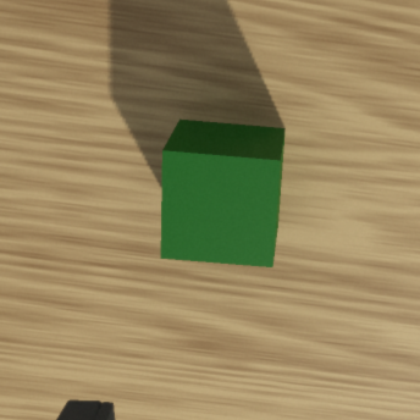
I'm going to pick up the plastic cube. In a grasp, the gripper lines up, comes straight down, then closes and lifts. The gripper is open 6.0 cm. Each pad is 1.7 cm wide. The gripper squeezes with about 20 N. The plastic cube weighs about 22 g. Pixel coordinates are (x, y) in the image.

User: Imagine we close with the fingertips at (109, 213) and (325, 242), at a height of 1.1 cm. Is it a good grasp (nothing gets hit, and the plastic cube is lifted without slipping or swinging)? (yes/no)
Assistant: yes
